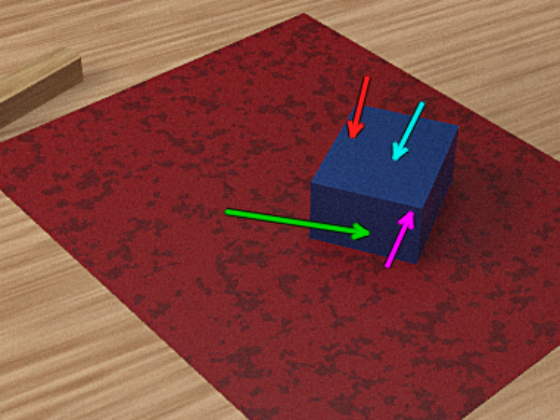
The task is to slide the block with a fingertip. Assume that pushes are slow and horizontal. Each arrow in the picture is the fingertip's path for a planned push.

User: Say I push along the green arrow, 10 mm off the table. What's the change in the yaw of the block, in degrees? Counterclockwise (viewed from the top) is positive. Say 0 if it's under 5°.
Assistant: 36
